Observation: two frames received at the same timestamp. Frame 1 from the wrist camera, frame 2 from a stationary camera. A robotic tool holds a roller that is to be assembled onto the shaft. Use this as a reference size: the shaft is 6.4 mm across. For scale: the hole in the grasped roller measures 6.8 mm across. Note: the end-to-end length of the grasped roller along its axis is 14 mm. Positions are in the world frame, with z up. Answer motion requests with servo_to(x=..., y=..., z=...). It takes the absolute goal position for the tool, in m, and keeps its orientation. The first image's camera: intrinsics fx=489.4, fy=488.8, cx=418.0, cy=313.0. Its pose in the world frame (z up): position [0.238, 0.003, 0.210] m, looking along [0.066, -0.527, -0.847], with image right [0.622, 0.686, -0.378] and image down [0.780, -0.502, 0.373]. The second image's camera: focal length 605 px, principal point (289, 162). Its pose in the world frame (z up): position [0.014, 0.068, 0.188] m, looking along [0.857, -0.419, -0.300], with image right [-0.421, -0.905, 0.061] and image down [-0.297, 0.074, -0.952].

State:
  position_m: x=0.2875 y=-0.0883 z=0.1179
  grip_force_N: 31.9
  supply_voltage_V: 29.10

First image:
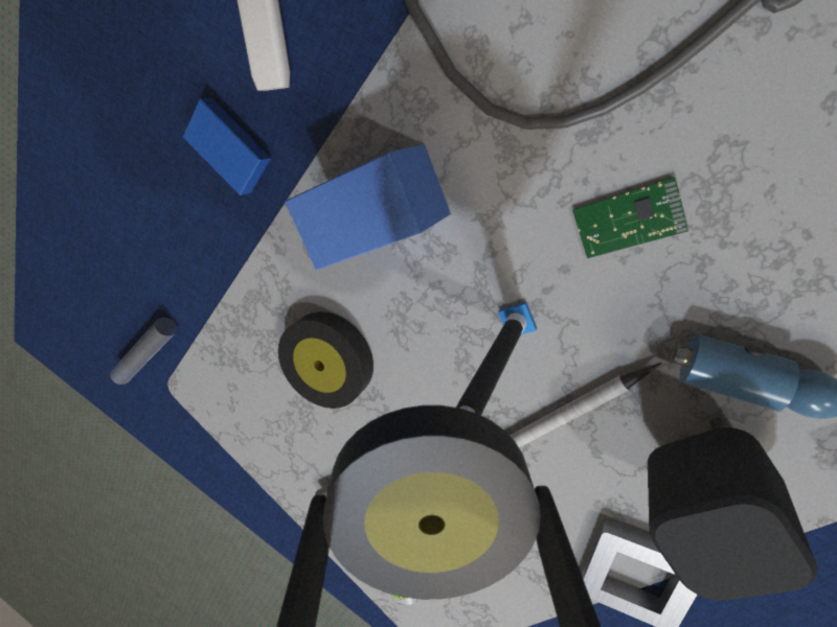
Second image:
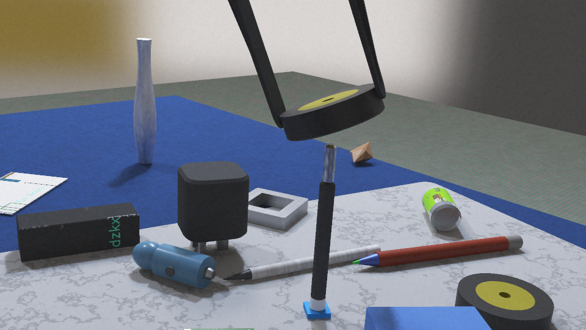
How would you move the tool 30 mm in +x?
servo_to(x=0.3175, y=-0.0883, z=0.1179)
